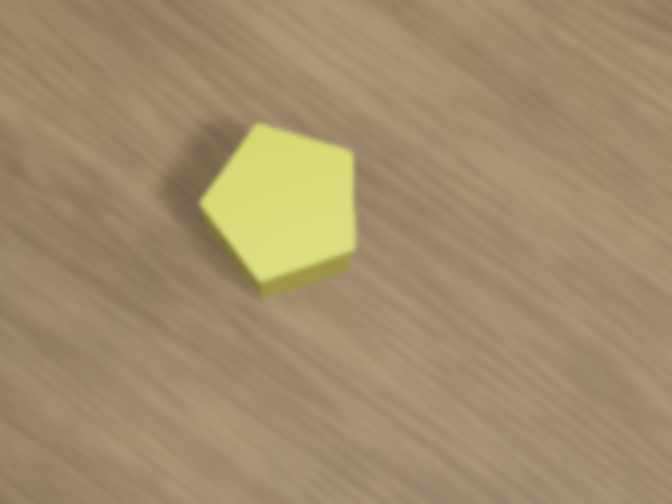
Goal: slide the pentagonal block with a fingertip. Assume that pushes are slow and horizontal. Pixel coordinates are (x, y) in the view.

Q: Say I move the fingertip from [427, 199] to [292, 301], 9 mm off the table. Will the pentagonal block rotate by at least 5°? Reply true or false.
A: true
